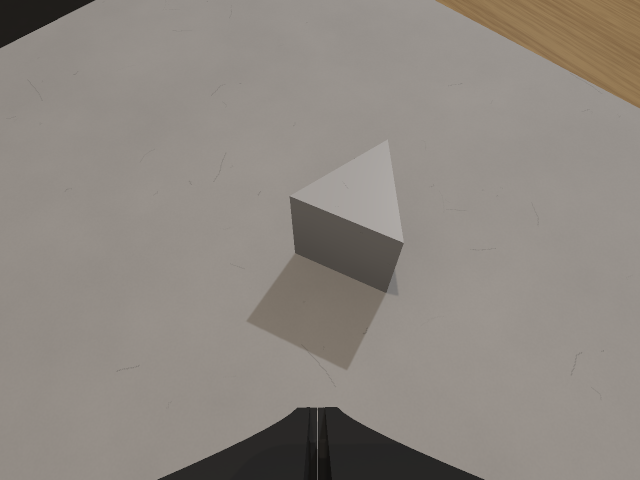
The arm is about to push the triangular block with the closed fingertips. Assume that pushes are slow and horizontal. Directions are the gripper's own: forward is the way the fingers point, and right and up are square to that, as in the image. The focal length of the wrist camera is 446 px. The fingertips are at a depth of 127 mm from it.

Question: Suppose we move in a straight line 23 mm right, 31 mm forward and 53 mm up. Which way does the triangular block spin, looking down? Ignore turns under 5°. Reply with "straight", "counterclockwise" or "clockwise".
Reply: counterclockwise

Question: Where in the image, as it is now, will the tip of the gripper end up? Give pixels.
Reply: (380, 246)

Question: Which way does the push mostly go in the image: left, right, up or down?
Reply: up

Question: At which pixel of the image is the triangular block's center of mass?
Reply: (355, 222)

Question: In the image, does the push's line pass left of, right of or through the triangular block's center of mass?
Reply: Right of it

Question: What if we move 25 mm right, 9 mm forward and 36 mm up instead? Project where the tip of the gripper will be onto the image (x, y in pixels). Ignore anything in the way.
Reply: (398, 304)

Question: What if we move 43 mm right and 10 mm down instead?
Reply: (468, 468)

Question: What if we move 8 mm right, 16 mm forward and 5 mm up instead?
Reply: (343, 398)
